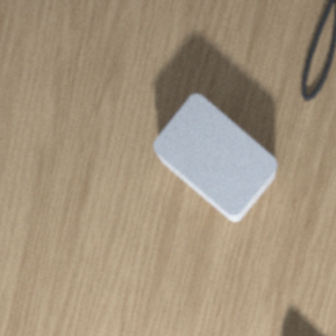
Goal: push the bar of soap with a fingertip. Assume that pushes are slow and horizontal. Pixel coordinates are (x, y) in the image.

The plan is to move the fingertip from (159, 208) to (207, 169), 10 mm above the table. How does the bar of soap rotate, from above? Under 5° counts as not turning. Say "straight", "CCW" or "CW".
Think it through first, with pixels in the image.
In the image, it goes mostly right.
The center of mass is at (216, 160).
The push's line passes through the center of mass.
Pushing right, through the center of mass, slides it with almost no turn.
Answer: straight
